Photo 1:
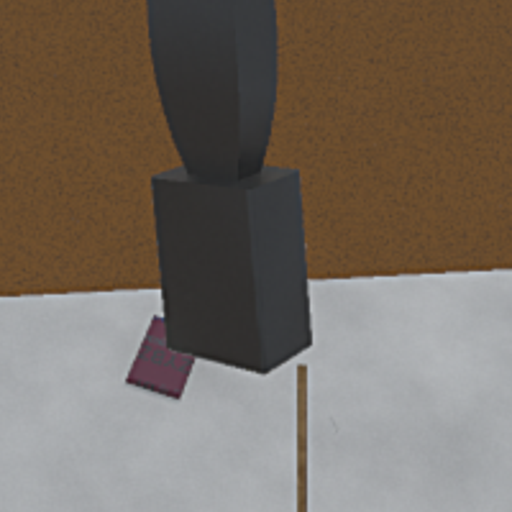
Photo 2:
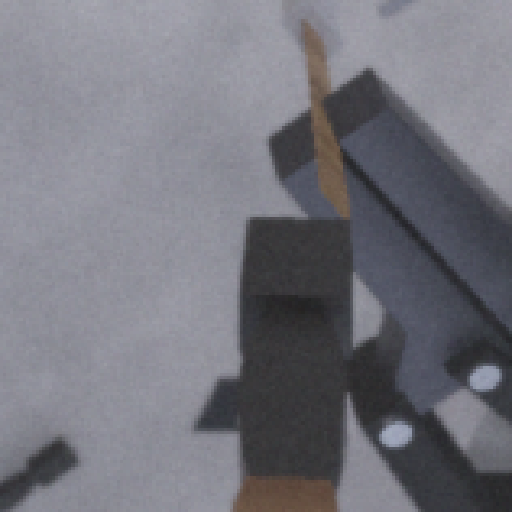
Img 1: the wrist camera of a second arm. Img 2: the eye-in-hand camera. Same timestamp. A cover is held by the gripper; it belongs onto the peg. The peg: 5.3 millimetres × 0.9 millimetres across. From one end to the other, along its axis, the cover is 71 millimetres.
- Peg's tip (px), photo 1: [302, 376]
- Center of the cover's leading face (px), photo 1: [239, 348]
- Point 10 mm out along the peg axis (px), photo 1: [302, 267]
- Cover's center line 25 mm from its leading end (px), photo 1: [215, 69]
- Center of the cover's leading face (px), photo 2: [299, 245]
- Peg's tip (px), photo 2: [335, 202]
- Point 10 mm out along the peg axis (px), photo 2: [340, 243]
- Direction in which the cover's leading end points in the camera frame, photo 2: [0.08, -0.30, 0.95]
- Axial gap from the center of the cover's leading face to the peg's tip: 0.003 m
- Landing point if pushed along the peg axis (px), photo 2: [298, 233]
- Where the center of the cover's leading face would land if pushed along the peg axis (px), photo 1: [239, 378]
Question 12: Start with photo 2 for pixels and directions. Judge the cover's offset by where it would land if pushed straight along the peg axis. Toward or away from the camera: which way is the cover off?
Away from the camera
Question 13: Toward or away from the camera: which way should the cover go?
Toward the camera
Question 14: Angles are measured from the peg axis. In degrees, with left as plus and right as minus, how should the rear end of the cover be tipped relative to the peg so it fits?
-3°
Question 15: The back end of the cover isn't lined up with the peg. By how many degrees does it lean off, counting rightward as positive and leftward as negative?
-3°
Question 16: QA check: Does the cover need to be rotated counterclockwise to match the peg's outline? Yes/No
No
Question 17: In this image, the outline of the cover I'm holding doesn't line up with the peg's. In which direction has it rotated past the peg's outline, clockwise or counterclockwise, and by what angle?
Counterclockwise, 54°.
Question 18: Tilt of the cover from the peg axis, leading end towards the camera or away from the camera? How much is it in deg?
Towards, 3 degrees
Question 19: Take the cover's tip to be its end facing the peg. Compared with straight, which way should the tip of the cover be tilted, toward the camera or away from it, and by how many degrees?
Away from the camera, 3°
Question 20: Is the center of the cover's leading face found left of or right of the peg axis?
Left
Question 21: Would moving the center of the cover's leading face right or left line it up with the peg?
Right
